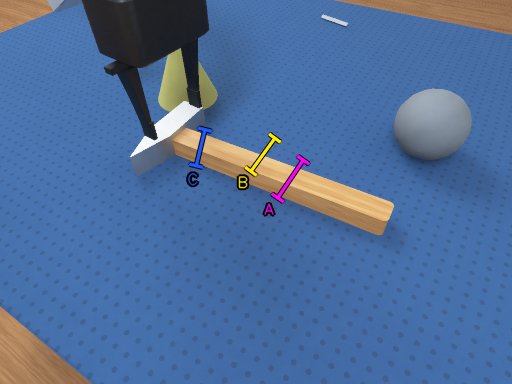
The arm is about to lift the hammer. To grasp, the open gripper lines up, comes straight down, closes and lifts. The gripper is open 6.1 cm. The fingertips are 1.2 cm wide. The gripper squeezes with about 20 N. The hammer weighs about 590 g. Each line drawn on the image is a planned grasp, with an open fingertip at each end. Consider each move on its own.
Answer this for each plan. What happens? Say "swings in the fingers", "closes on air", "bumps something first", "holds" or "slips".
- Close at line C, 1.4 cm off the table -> swings in the fingers
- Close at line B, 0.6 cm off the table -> bumps something first
